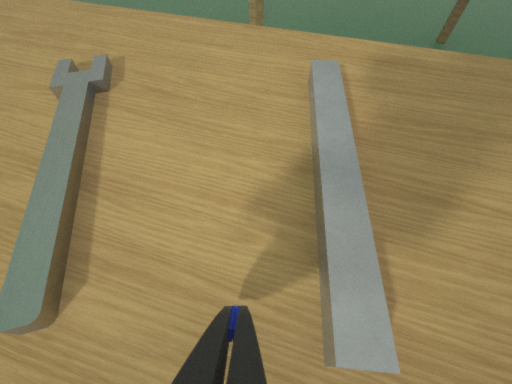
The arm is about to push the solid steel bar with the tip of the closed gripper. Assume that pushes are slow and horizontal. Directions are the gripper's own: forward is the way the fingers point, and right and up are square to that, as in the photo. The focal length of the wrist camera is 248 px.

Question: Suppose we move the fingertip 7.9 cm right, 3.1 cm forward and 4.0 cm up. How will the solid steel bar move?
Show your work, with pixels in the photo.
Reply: The push goes from (236, 310) to (372, 216).
In the photo, it goes mostly right.
The center of mass is at (333, 162).
The push's line passes below the center of mass.
Pushing right, below the center of mass, turns it counterclockwise.
Answer: It slides, and turns counterclockwise by about 20° (seen from above).
